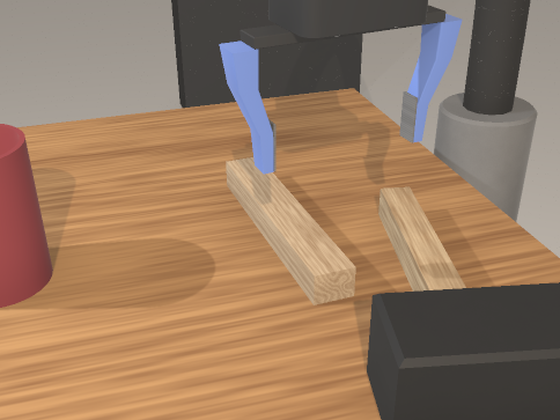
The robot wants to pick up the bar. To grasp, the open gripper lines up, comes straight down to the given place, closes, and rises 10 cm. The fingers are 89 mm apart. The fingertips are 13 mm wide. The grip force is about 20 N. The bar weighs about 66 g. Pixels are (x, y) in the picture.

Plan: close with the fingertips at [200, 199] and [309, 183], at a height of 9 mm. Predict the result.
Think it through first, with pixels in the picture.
Way in: clear.
The fingers overlap it by 13 mm from their tips.
Width at the pads: 28 mm
Once gripped, the pads press on it head-on.
Weight: about 66 g
Center of mass: [282, 220], 56 mm horizontally from the middle of where it's gripped
The pads can hold that.
Answer: It's held firmly, and lifts cleanly.
